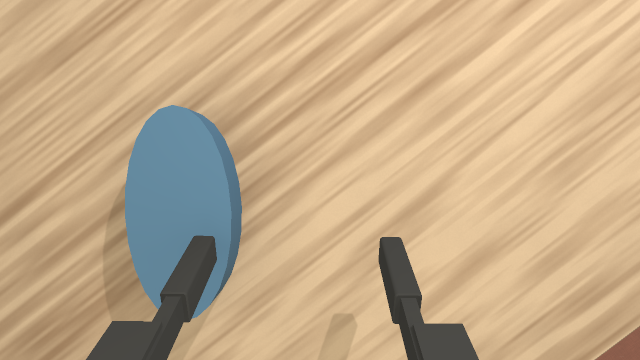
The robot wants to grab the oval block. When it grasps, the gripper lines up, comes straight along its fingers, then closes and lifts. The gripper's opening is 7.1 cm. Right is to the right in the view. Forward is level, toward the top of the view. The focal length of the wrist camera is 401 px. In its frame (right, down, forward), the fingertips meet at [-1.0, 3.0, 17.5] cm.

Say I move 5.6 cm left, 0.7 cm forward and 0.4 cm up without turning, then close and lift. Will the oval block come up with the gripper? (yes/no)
no

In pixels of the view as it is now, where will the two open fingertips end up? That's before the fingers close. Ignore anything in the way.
[81, 233] and [248, 235]
